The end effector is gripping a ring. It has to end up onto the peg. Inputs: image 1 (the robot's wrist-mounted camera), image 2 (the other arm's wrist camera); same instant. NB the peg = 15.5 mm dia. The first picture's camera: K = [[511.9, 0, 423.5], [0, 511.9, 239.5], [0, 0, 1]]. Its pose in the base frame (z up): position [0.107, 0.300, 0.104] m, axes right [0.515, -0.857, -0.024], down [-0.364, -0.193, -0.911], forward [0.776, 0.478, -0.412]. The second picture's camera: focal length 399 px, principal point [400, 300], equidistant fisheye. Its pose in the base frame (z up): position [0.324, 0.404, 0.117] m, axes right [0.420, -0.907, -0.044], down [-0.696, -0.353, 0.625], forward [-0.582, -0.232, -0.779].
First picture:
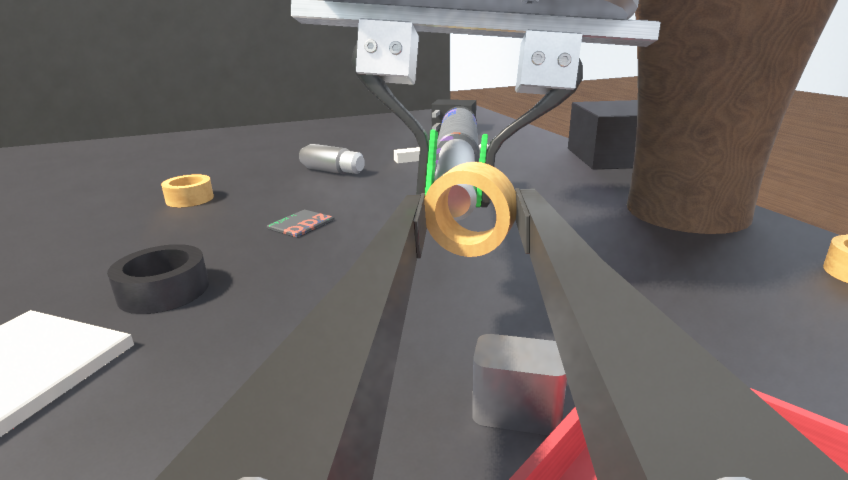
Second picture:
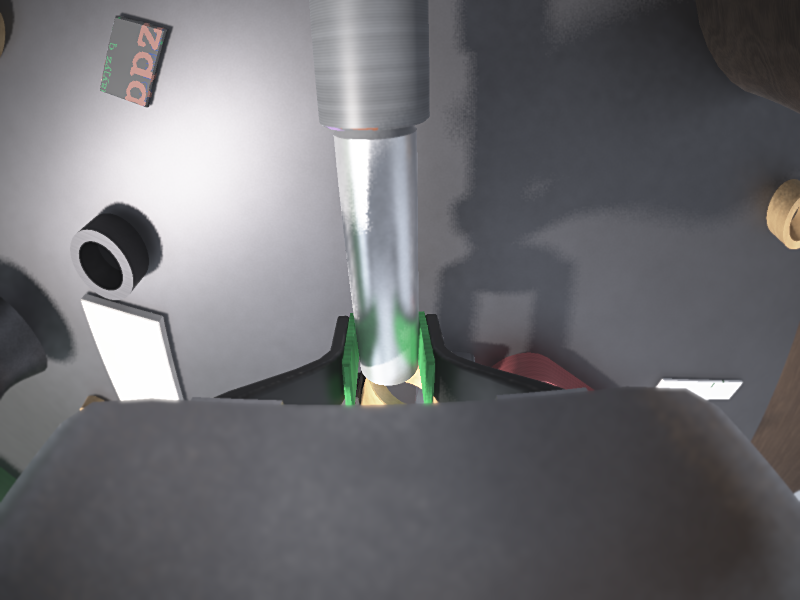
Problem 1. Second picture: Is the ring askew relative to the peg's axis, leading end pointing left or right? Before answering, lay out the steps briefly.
Leading end at [417, 380]
10 mm back along its center line: [407, 401]
If it were straight, that would be at [417, 402]
The difference has a component of 9.9 px left
At about 3.4 px/mm, that's 9.9 / 3.4 = 2.9 mm
Its back end leans asin(2.9 / 10) = 17° that way, so its leading end points right
Answer: right
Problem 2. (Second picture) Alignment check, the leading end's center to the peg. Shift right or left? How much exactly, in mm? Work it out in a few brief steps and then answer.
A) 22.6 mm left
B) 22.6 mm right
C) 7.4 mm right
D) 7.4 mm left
Leading end at [417, 380], peg at [389, 368]
Gap along the axis ≈ 4.0 mm
Pushed straight on, it lands at [417, 370]
Its miss has a component of 27.3 px right
Scale that way ≈ 3.7 px/mm
Offset = 27.3 / 3.7 = 7.4 mm
Answer: D
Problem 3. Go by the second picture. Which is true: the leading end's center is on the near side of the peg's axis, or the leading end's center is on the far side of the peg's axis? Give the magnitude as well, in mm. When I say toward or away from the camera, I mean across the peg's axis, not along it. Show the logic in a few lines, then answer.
The second picture: leading end at [417, 380], peg at [389, 368]
The first picture: leading end at [476, 203], peg at [453, 201]
Let g be the gap along the axis, d the offset away from the second picture's camera, and s the offset to the right in the second picture
s ≈ 7.4 mm
In the second picture it looks 3.7 mm out along the axis: 0.68 g - 0.73 d + 0.04 s = 3.7
In the first picture it looks 0.2 mm out along the axis: 0.32 g + 0.95 d - 0.01 s = 0.2
Solving: g = 3.9 mm, d = -1.0 mm
Answer: near side, 1.0 mm
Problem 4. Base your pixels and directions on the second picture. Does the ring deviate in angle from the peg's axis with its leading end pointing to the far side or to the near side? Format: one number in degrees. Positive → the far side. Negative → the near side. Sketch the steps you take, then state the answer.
Leading end at [417, 380]
10 mm back along its center line: [407, 401]
If it were straight, that would be at [417, 402]
The difference has a component of 0.0 px to the near side
At about 2.64 px/mm, that's 0.0 / 2.64 = 0.0 mm
Its back end leans asin(0.0 / 10) = 0° that way
Answer: 0
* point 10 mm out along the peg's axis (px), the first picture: [452, 211]
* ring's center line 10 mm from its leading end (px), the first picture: [467, 213]
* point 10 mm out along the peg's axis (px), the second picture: [391, 392]
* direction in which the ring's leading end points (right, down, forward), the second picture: [0.26, -0.77, -0.58]
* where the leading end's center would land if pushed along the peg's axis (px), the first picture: [475, 199]
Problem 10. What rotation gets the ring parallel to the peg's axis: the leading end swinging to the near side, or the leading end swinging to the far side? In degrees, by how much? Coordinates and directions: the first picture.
near side, 1°
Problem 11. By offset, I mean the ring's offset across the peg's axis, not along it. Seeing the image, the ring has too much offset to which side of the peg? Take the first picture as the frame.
The right
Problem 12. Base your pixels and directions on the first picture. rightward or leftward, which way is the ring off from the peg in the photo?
rightward
